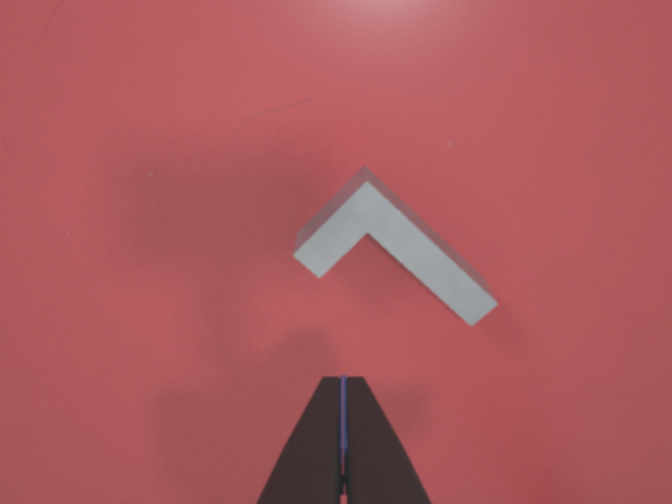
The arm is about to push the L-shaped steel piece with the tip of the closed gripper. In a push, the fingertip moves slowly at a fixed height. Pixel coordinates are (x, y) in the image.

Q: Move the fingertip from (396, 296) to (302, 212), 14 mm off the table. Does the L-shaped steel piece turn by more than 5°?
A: Yes.
